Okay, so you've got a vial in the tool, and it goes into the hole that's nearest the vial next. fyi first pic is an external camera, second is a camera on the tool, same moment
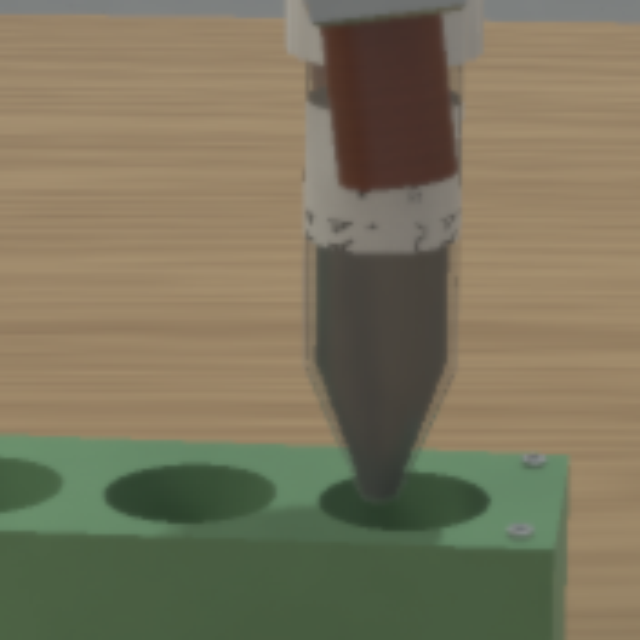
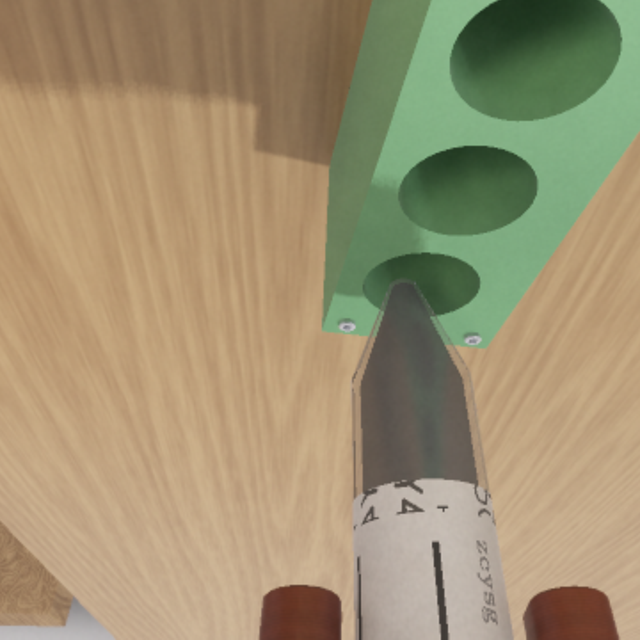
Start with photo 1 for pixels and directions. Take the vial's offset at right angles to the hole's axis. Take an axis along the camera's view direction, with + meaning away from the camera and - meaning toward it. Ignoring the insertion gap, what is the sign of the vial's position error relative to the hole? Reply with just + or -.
-
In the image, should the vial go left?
No
